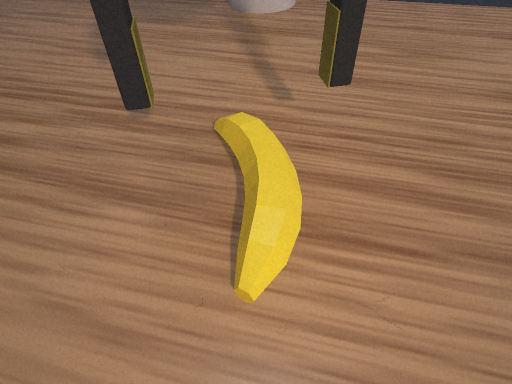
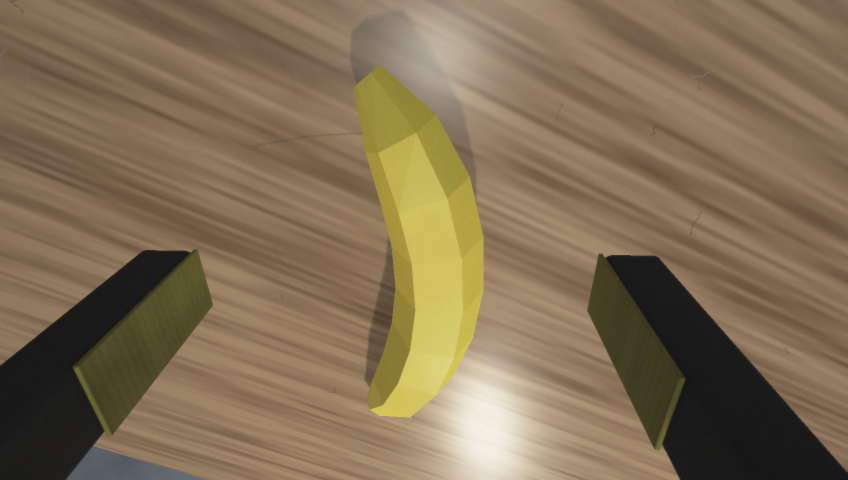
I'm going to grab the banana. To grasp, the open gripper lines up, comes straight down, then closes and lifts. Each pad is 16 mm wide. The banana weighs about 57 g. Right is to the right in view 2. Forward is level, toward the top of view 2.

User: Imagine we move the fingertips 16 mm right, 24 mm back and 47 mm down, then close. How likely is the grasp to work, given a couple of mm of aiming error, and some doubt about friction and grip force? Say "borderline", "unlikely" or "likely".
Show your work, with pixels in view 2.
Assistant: Open fingertips: (328, 264) and (586, 267)
Their height above the table: 3 mm
Way in: clear.
The fingers overlap it by 22 mm from their tips.
Width at the pads: 29 mm
Once gripped, the pads press on it head-on.
Weight: about 57 g
Center of mass: (423, 285), 5 mm horizontally from the middle of where it's gripped
The pads can hold that.
Answer: likely
